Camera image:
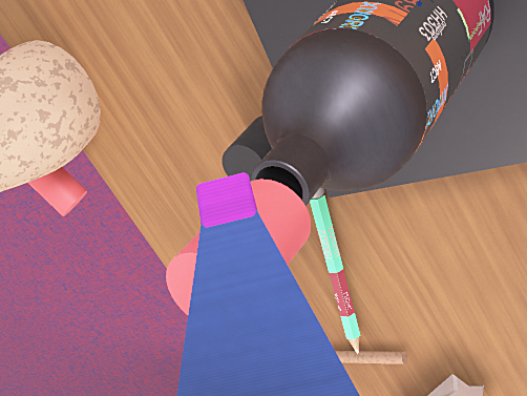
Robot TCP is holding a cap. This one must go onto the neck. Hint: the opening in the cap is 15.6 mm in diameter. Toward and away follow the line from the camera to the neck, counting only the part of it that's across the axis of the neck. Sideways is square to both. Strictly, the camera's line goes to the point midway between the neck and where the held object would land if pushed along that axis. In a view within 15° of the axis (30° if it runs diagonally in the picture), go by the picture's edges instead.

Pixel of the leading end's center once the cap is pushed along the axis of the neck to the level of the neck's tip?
x=292, y=190
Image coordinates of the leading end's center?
x=272, y=216
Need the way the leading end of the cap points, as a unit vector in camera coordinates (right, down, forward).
[0.54, -0.59, 0.60]
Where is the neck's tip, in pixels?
x=278, y=189
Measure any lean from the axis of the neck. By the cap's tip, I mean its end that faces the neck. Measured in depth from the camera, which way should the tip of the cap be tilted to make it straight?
Toward the camera
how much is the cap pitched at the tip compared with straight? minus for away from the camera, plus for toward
-2°
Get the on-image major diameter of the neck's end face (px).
64
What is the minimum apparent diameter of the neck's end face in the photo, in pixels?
49
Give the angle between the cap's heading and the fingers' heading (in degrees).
34
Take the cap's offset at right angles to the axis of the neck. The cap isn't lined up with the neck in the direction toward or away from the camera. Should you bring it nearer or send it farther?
Farther
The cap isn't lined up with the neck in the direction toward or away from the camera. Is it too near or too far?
Too near
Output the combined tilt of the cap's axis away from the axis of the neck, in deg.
3
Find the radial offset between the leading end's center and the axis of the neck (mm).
3
